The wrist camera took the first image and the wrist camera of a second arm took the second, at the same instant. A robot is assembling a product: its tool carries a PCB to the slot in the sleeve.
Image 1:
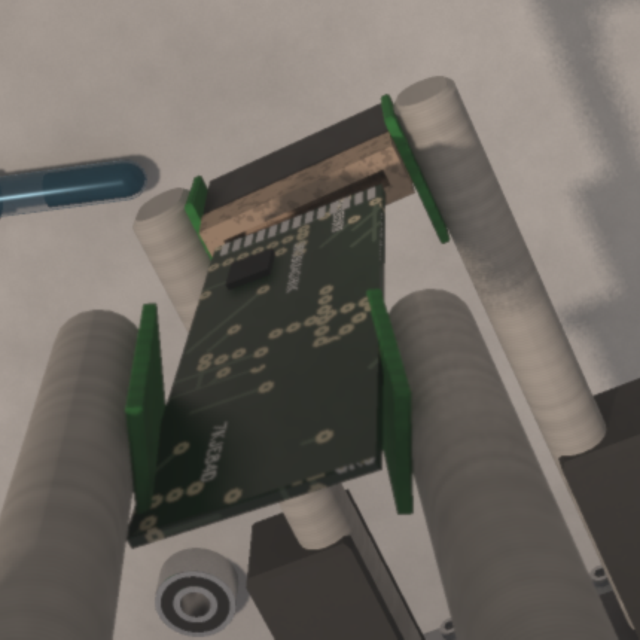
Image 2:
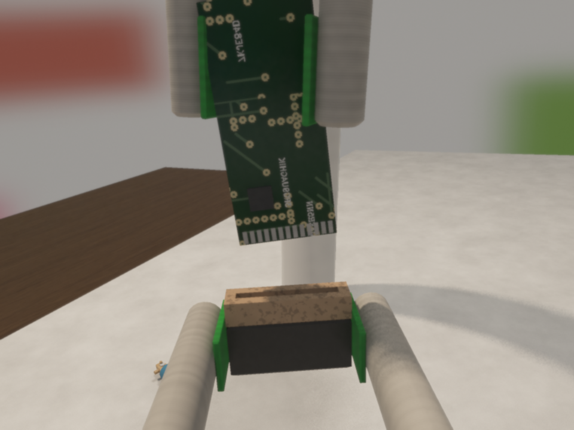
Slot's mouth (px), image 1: (306, 213)
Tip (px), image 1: (299, 220)
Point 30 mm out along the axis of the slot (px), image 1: (307, 300)
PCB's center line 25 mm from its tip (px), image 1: (284, 305)
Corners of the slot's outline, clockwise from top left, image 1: (223, 240), (383, 169), (390, 185), (231, 255)
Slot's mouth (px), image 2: (287, 292)
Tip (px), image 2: (288, 238)
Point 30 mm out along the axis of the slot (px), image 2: (281, 189)
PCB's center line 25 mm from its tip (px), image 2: (276, 151)
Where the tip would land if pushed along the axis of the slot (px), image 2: (290, 284)
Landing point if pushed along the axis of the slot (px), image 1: (299, 184)

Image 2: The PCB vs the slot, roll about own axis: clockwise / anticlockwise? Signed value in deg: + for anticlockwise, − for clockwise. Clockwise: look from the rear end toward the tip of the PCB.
-1

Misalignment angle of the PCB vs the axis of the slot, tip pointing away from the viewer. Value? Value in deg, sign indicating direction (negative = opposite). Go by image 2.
0

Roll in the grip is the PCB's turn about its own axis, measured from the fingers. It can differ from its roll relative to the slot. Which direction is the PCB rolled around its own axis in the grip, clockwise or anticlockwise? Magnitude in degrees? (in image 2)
22° anticlockwise

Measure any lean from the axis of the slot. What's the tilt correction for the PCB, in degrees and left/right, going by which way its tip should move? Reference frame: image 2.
5° left

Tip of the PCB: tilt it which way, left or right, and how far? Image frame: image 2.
5° to the left

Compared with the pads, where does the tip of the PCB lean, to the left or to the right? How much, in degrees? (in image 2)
8° right

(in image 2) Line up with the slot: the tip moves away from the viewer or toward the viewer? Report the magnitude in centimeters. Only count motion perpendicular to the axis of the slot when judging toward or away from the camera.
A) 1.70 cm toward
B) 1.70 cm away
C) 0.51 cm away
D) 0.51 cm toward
D

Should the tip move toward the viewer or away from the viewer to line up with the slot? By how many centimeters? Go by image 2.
0.51 cm toward

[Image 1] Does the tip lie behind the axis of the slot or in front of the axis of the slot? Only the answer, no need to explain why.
In front

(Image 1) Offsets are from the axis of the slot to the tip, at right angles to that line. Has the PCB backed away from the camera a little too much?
No
